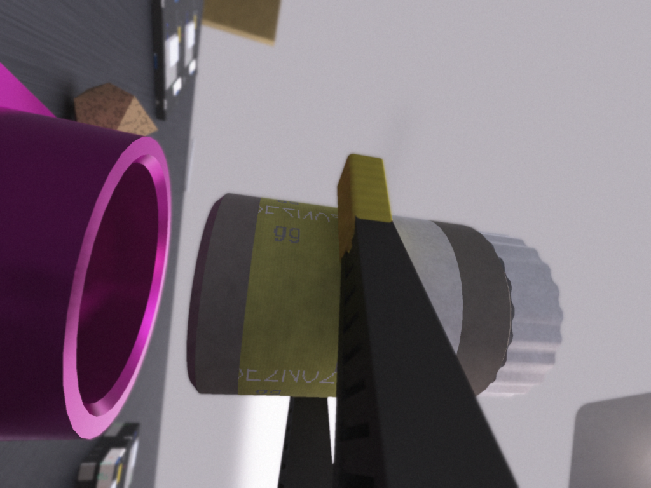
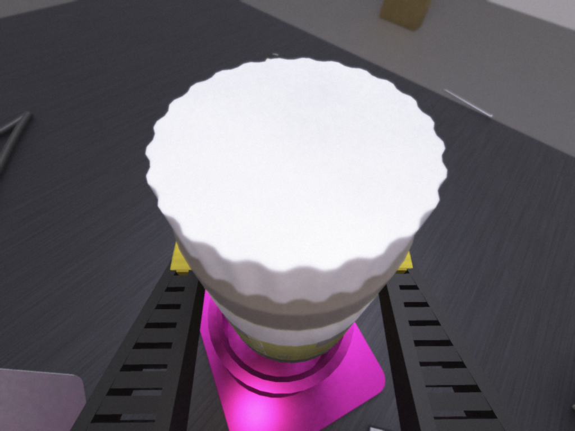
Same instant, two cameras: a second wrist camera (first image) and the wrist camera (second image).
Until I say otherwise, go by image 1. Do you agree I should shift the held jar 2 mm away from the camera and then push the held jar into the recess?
Not yet. That move goes the wrong way. Tilt the held jar's tail end 5.2° away from the camera, pivoting on its leading end. Shift the held jar 2 mm towards the camera. Then push it straight in.
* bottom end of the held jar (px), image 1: (209, 287)
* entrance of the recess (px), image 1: (137, 278)
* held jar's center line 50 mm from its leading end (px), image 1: (407, 304)
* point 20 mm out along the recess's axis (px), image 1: (231, 287)
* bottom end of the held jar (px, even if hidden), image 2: (290, 295)
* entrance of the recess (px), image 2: (282, 307)
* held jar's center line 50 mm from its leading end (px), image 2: (292, 224)
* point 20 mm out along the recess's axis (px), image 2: (286, 290)
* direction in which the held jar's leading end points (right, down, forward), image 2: [0.00, 0.55, 0.83]
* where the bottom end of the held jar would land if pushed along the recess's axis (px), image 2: (286, 307)
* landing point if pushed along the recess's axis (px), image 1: (138, 281)
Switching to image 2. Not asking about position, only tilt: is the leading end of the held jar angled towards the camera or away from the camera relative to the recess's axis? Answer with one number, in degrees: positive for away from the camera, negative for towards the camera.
2.7
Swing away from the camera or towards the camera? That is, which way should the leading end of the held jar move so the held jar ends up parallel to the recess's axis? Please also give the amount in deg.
towards, 2.7°
